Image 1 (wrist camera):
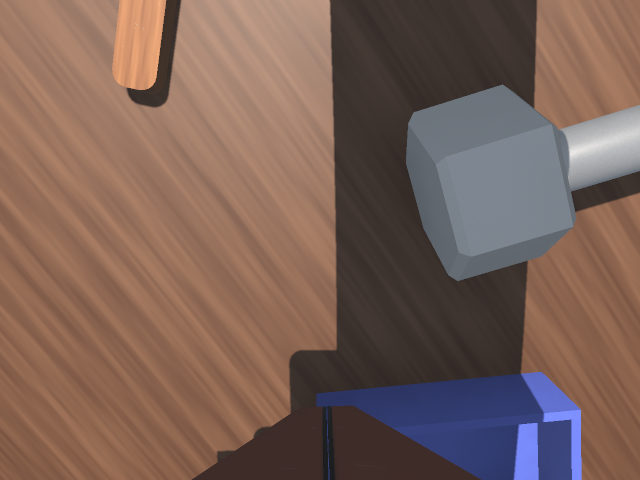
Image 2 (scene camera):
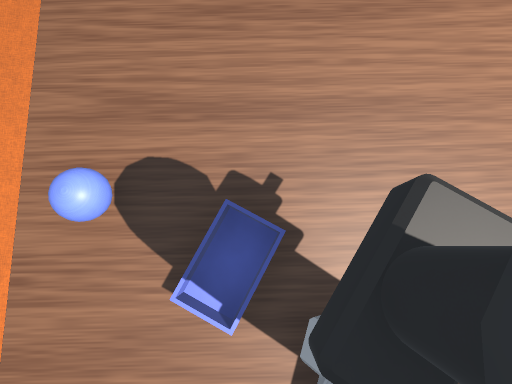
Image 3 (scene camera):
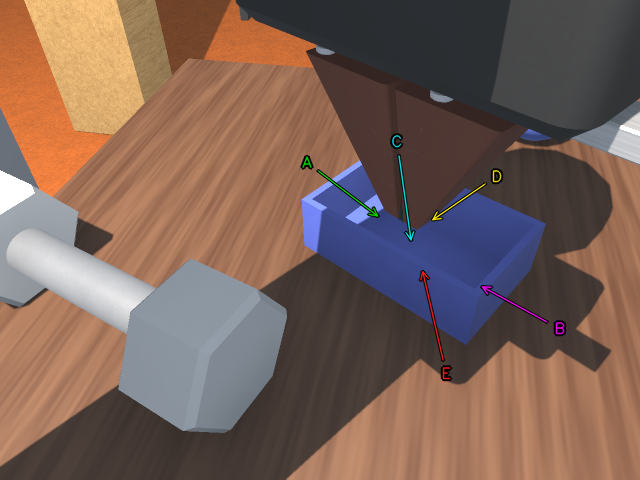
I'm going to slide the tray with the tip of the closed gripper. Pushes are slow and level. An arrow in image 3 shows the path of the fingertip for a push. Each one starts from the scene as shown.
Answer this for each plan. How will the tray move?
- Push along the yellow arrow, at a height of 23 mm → It slides along with almost no turn.
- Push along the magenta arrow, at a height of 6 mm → It slides along with almost no turn.
